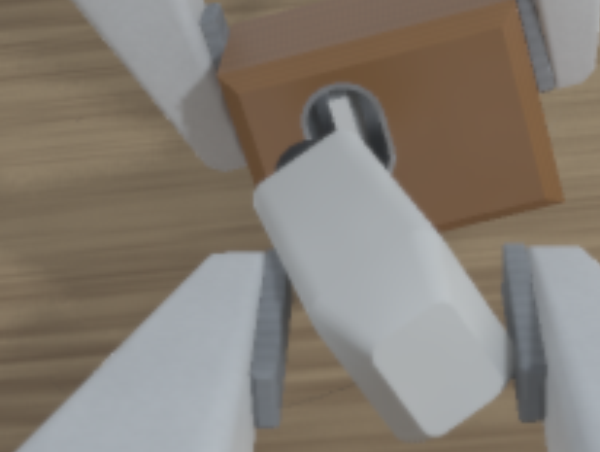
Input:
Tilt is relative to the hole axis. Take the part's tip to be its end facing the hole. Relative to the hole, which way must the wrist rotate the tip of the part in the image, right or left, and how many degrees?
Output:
Right, 13.8 degrees
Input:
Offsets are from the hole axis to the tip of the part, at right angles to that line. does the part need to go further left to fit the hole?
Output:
no
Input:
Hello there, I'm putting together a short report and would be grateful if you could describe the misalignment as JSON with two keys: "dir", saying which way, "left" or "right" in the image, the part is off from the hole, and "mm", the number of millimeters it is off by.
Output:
{"dir": "left", "mm": 2.6}
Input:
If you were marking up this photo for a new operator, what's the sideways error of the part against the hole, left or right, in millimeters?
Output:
Left, 2.6 mm
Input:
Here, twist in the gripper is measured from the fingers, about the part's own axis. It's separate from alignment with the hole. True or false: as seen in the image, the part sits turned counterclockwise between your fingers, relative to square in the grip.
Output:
True
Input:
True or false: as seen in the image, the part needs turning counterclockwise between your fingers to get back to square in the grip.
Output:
False
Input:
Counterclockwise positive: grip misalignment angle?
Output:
+31.3°
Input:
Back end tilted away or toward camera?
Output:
toward
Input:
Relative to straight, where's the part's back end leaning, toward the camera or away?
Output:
It's leaning toward the camera.
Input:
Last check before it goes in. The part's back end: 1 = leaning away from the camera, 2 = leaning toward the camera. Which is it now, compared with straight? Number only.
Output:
2
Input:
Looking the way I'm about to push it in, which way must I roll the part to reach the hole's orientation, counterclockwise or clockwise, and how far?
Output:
Clockwise, 16.3°.
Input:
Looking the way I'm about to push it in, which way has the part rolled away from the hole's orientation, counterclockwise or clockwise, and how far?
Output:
Counterclockwise, 16.3°.
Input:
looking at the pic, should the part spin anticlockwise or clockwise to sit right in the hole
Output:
clockwise
